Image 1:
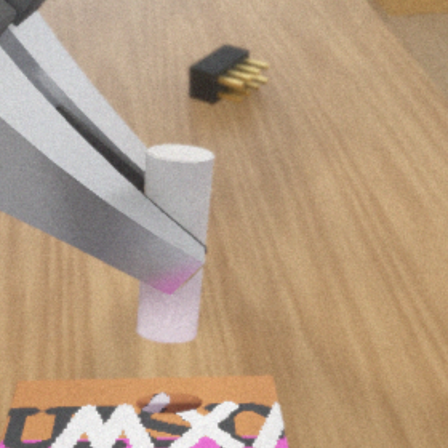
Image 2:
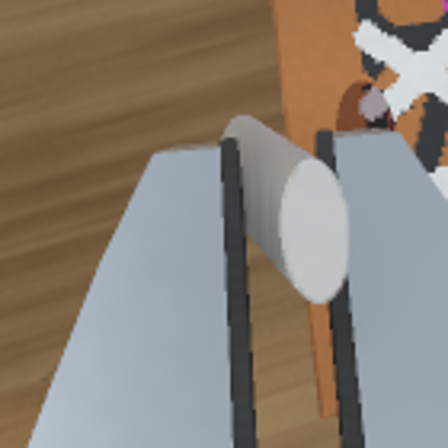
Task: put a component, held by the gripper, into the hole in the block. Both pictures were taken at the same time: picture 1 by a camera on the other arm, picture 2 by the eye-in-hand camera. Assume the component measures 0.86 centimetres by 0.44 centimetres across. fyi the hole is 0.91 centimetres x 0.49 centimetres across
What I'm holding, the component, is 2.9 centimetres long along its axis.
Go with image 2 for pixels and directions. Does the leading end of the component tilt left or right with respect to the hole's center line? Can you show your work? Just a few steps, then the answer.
Leading end at (245, 170)
20 mm back along its center line: (289, 208)
If it were straight, that would be at (245, 242)
The difference has a component of 44.9 px right
At about 15.06 px/mm, that's 44.9 / 15.06 = 3.0 mm
Its tail end leans asin(3.0 / 20) = 9° that way, so its leading end points left
Answer: left
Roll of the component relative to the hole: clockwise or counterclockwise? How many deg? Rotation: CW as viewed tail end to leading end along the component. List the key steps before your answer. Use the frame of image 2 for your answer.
Across its leading end, its midline runs from (218, 173) to (272, 167)
Matched to the hole, that would run from (218, 175) to (272, 166)
So it's rolled about 3° clockwise
Answer: clockwise, 3°
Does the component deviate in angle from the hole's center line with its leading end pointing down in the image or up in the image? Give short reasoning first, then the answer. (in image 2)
Leading end at (245, 170)
20 mm back along its center line: (289, 208)
If it were straight, that would be at (245, 242)
The difference has a component of 31.8 px up in the image
At about 15.39 px/mm, that's 31.8 / 15.39 = 2.1 mm
Its tail end leans asin(2.1 / 20) = 6° that way, so its leading end points down in the image
Answer: down
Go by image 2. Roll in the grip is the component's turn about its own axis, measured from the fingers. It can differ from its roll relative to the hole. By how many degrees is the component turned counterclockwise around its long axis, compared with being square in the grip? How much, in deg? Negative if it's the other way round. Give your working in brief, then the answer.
Across its leading end, its midline runs from (218, 173) to (272, 167)
Square in the fingers, that would run from (218, 173) to (273, 167)
So it's rolled about 0°
Answer: 0
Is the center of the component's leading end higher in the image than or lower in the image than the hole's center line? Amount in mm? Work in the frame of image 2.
lower, 1.4 mm
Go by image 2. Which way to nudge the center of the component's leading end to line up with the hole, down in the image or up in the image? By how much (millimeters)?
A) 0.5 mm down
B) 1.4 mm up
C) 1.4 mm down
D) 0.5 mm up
B
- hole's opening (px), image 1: (169, 402)
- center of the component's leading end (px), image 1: (166, 333)
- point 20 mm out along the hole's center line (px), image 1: (165, 269)
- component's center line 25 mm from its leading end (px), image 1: (177, 182)
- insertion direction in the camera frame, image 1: [0.03, 0.92, 0.39]
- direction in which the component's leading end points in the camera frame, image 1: [-0.05, 0.85, 0.53]
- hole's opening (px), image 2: (366, 137)
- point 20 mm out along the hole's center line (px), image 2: (386, 199)
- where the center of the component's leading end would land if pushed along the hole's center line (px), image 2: (245, 156)
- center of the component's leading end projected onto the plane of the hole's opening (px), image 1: (167, 363)
